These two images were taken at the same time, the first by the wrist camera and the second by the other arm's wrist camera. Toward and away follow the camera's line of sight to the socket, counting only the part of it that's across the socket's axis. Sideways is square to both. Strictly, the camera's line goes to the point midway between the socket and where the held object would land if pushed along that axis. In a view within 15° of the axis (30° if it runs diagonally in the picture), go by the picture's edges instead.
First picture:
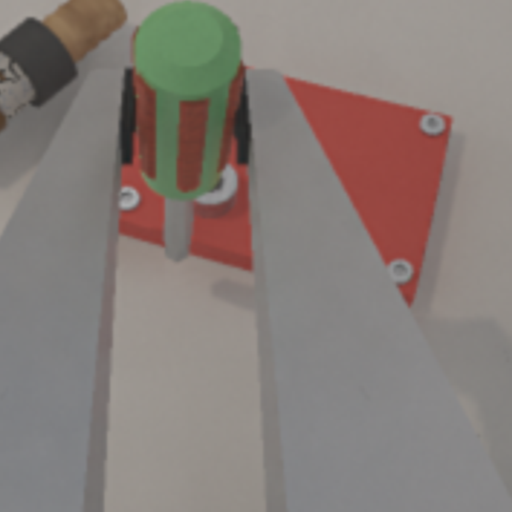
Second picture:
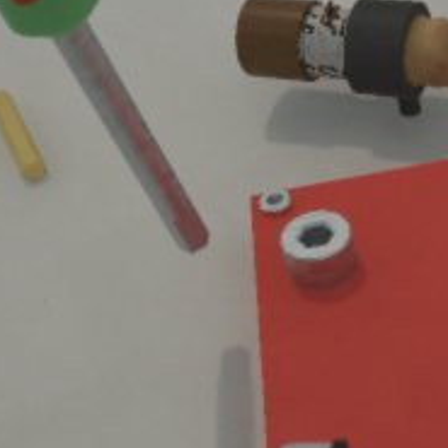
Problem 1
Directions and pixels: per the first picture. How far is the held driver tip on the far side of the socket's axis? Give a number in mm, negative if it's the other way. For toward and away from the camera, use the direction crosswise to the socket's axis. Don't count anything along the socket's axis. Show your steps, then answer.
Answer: The first picture: lower end at (176, 251), socket at (210, 180)
The second picture: lower end at (195, 242), socket at (315, 234)
Let g be the gap along the axis, d the offset away from the first picture's camera, and s the offset to the right in the first picture
s ≈ -8.6 mm
In the first picture it looks -17.6 mm out along the axis: 0.47 g + 0.88 d + 0.03 s = -17.6
In the second picture it looks 4.3 mm out along the axis: 0.74 g + 0.15 d - 0.66 s = 4.3
Solving: g = 2.4 mm, d = -21.0 mm
Answer: -21.0
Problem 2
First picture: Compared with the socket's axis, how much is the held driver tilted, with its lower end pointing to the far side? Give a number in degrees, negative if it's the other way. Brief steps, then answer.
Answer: If it were straight, the held driver would be seen about 24° from end-on
It's seen about 16° from end-on
Its upper end leans 24 - 16 = 8° to the near side, so its lower end points to the far side
Answer: 8
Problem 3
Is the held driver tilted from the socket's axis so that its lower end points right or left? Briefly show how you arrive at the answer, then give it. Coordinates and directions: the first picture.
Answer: Lower end at (176, 251)
50 mm back along its center line: (180, 180)
If it were straight, that would be at (171, 150)
The difference has a component of 9.4 px right
At about 5.06 px/mm, that's 9.4 / 5.06 = 1.9 mm
Its upper end leans asin(1.9 / 50) = 2° that way, so its lower end points left
Answer: left
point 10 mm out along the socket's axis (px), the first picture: (210, 161)
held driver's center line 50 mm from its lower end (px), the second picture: (82, 52)
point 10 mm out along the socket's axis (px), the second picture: (305, 196)
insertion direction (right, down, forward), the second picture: [0.07, 0.70, 0.71]
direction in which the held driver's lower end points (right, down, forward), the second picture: [0.16, 0.61, 0.77]
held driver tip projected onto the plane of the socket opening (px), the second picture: (198, 251)
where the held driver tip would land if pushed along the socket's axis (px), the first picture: (177, 255)
